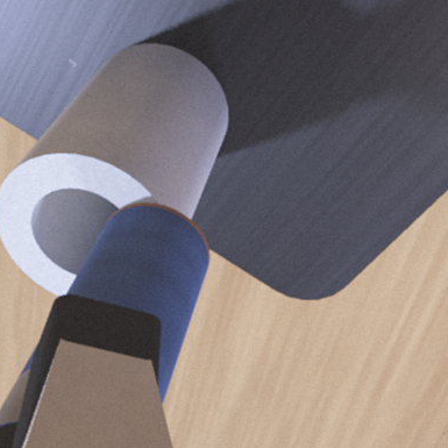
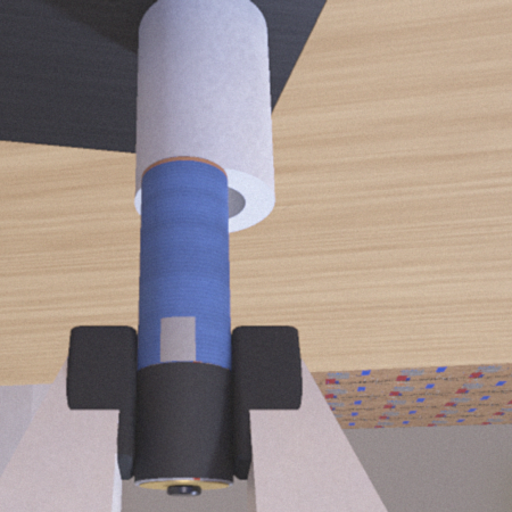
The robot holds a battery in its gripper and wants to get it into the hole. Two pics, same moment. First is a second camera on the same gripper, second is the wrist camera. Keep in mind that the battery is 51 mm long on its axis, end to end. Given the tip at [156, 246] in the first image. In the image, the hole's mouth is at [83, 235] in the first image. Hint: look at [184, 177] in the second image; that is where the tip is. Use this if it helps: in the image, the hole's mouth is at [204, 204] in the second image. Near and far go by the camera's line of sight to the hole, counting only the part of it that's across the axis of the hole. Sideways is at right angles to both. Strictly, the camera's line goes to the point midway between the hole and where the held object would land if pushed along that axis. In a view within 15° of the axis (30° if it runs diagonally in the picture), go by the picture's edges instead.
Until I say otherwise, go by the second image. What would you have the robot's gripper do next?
Shift the battery 3.4 mm right and 9.5 mm away from the camera. Then push it straight in.
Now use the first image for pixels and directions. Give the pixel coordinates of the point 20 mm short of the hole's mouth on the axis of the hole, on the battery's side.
[15, 346]
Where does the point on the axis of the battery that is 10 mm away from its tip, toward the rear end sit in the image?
[132, 299]
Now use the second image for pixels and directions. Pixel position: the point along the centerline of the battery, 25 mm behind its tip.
[184, 320]
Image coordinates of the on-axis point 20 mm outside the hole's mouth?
[205, 309]
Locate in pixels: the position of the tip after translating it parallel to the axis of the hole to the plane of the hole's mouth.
[184, 176]
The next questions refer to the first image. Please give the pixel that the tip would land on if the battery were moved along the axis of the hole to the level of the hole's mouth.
[156, 246]
